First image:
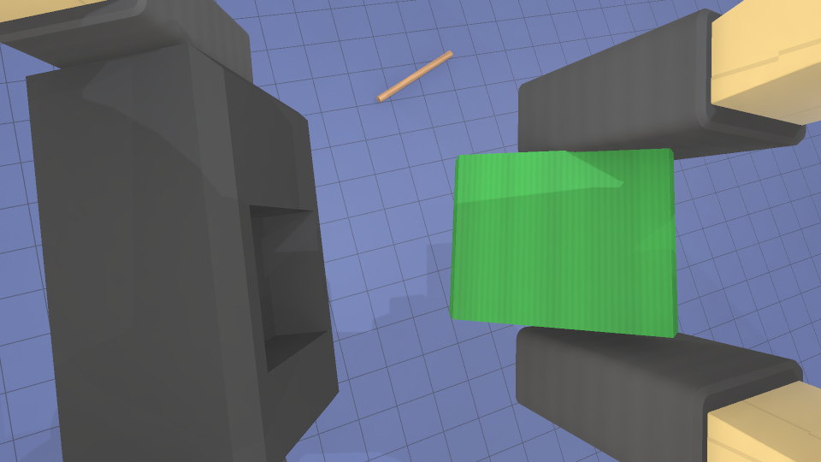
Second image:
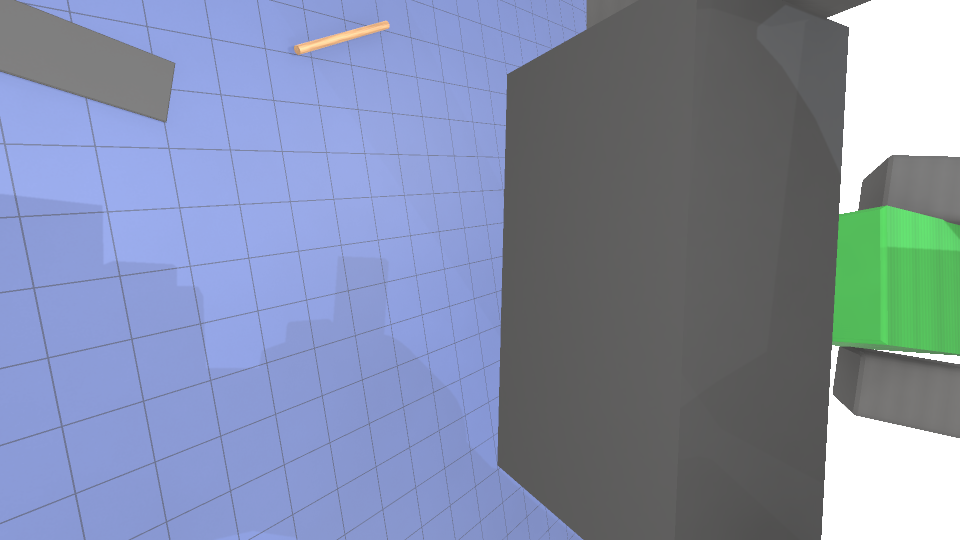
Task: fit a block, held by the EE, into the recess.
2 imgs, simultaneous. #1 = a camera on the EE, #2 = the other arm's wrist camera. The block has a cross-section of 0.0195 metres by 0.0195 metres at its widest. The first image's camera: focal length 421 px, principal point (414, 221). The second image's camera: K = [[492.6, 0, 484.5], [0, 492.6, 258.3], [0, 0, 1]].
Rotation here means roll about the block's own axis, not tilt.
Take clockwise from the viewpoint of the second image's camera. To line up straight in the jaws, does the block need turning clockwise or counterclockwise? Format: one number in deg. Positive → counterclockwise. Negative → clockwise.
-8
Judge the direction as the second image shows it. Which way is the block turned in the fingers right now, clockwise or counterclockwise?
Counterclockwise
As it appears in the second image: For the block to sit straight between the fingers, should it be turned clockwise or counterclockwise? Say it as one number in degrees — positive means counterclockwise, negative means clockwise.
-8
